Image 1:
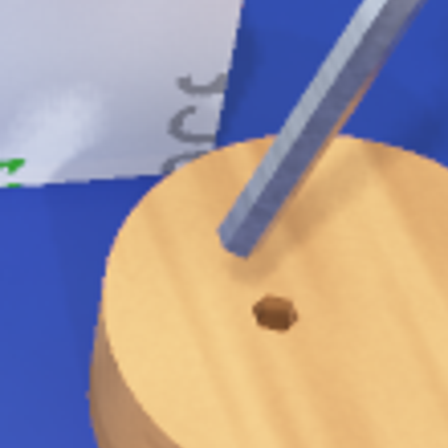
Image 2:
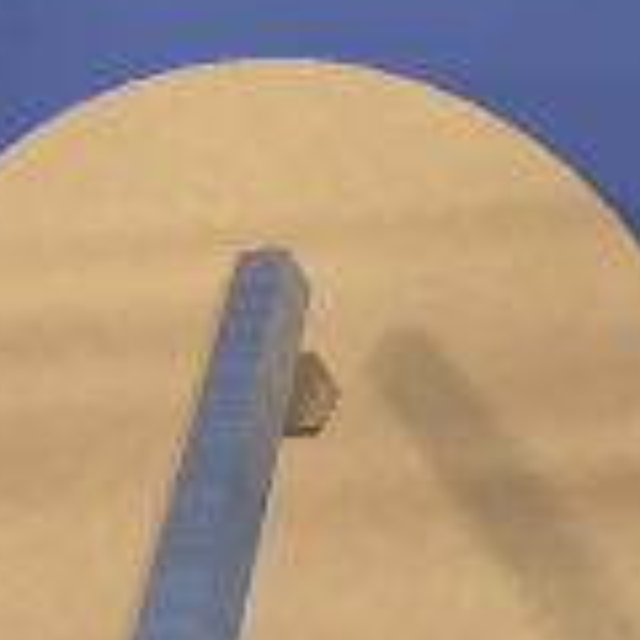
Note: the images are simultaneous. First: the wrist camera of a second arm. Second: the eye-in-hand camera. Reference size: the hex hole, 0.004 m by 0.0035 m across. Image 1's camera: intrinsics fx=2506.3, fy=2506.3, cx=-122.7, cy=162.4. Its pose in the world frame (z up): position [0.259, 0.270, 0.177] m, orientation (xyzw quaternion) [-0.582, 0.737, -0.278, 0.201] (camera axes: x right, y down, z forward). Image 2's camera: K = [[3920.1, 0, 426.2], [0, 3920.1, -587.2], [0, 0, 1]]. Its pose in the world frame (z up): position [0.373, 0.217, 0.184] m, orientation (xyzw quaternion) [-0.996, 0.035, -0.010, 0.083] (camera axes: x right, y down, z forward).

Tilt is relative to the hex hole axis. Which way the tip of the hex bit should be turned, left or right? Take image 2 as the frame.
It should be turned to the left.

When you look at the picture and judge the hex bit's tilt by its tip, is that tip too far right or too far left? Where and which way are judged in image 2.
The tip is too far right.

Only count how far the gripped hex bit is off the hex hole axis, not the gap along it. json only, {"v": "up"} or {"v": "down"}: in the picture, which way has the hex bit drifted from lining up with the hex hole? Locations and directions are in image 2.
{"v": "up"}

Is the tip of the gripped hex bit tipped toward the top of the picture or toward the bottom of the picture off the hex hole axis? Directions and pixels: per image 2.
Up

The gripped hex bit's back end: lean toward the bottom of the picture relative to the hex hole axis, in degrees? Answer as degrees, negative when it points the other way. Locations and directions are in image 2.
14

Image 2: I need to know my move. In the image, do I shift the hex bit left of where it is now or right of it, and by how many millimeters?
Right of it, 0.9 mm

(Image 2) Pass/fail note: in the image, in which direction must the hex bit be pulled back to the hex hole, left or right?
Right

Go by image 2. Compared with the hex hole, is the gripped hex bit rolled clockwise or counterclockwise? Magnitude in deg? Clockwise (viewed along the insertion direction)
0°
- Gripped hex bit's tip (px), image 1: [237, 241]
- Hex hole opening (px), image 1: [275, 313]
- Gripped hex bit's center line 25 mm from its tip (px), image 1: [375, 31]
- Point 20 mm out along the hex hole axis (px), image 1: [314, 155]
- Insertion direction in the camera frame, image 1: [-0.03, 0.64, 0.77]
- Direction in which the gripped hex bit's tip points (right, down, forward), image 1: [-0.28, 0.61, 0.74]
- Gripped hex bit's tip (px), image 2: [266, 287]
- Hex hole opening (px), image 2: [293, 395]
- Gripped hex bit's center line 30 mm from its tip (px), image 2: [195, 572]
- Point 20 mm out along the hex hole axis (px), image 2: [283, 437]
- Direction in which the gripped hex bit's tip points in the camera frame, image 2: [0.04, -0.08, 1.00]
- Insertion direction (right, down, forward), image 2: [-0.01, 0.17, 0.99]
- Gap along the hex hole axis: 11.5 mm
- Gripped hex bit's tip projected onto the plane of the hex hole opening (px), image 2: [273, 272]
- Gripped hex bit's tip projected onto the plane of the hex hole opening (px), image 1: [218, 329]
